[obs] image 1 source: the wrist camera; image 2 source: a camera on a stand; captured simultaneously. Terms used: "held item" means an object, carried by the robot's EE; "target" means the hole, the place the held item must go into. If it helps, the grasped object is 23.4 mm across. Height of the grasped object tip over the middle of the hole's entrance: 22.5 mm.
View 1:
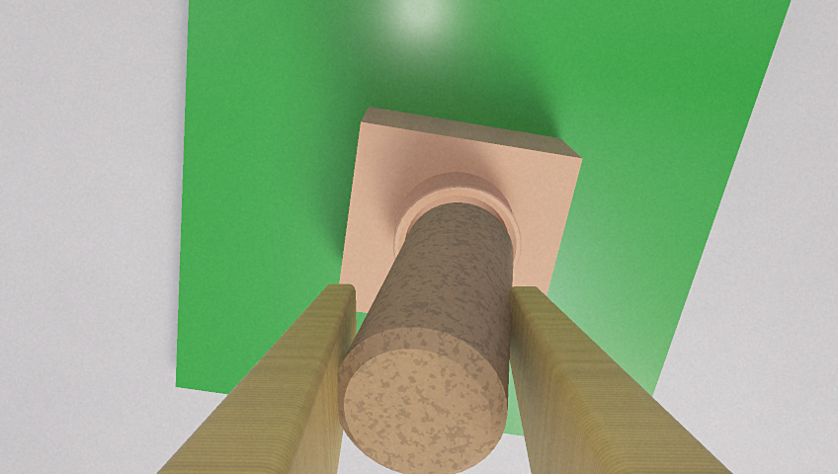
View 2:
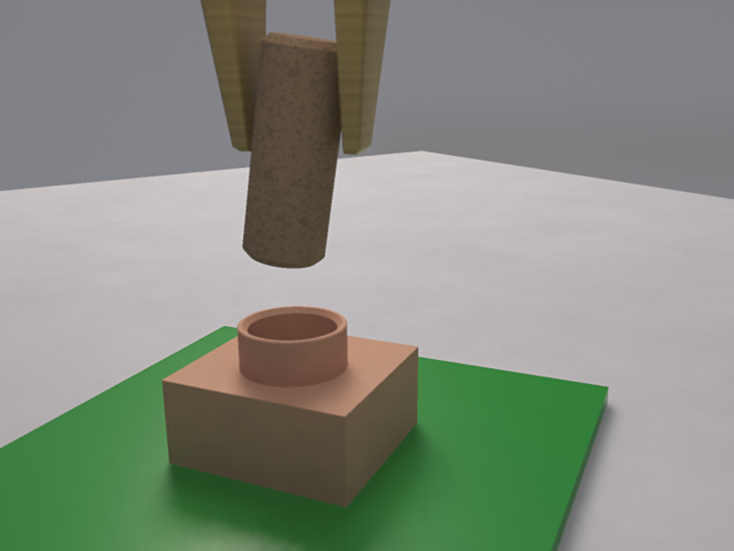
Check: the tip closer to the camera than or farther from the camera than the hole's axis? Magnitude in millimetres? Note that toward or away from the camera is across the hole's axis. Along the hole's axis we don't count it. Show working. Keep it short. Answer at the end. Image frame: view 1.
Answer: View 1: tip at (459, 251), hole at (457, 247)
View 2: tip at (283, 257), hole at (292, 322)
Let g be the gap along the axis, d the offset away from view 1's camera, and s the offset to the right in view 1
s ≈ 0.4 mm
In view 1 it looks 0.8 mm out along the axis: 0.36 g + 0.93 d = 0.8
In view 2 it looks 18.7 mm out along the axis: 0.94 g + 0.33 d + 0.06 s = 18.7
Solving: g = 22.6 mm, d = -7.9 mm
=> 7.9 mm closer
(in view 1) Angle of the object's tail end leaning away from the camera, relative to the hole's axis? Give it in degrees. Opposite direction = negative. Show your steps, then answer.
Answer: Tip at (459, 251)
50 mm back along its center line: (427, 373)
If it were straight, that would be at (480, 377)
The difference has a component of 9.5 px closer to the camera
At about 5.97 px/mm, that's 9.5 / 5.97 = 1.6 mm
Its tail end leans asin(1.6 / 50) = 2° that way, so its tip points farther from the camera
=> -2
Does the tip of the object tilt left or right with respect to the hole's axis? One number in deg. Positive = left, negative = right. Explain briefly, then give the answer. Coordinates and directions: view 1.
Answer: Tip at (459, 251)
50 mm back along its center line: (427, 373)
If it were straight, that would be at (480, 377)
The difference has a component of 51.9 px left
At about 6.92 px/mm, that's 51.9 / 6.92 = 7.5 mm
Its tail end leans asin(7.5 / 50) = 9° that way, so its tip points right
=> -9
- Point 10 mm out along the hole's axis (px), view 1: (459, 262)
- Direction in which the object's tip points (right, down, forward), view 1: [0.16, -0.34, 0.93]
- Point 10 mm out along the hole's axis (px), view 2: (291, 291)
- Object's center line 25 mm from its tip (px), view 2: (292, 170)
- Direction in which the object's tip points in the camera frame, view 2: [-0.14, 0.94, 0.32]
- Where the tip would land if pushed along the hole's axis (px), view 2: (286, 331)
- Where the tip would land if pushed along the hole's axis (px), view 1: (454, 218)
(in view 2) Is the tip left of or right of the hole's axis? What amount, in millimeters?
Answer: 2.0 mm left
